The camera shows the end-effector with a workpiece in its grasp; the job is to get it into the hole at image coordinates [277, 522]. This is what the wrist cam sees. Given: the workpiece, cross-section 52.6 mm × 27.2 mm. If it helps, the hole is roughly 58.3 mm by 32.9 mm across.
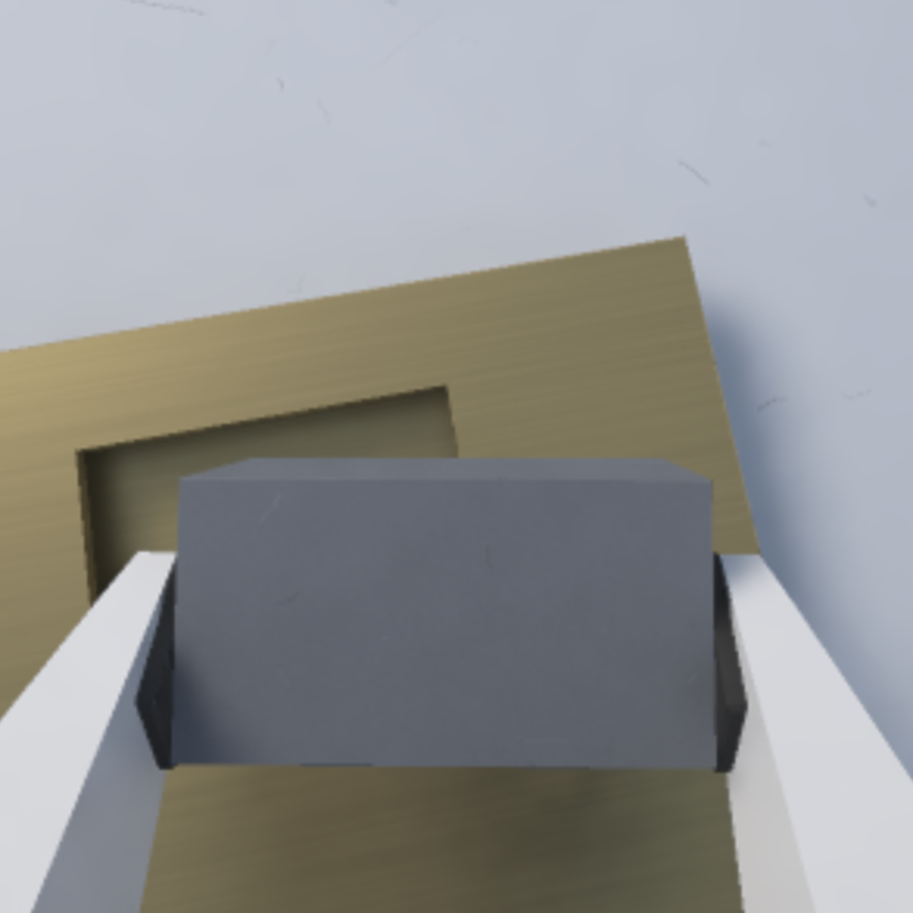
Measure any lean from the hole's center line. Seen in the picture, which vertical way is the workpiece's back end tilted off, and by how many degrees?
Down, 8°
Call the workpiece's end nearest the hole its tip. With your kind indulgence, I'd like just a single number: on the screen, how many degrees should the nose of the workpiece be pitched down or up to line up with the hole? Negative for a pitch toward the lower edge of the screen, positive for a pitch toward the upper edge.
-8°
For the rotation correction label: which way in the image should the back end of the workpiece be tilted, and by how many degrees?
Right, 3°
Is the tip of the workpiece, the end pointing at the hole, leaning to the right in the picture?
Yes
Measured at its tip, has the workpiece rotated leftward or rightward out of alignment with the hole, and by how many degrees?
Rightward, 3°
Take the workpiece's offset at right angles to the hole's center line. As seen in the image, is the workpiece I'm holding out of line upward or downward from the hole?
downward
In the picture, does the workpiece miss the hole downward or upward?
It misses downward in the picture.
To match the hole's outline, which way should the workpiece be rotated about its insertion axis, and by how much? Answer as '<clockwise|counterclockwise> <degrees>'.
counterclockwise 10
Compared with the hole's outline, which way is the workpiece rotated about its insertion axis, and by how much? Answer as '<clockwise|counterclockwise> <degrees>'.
clockwise 10
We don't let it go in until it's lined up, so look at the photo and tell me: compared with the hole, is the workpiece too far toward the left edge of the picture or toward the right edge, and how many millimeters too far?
Toward the right edge, 27.1 mm
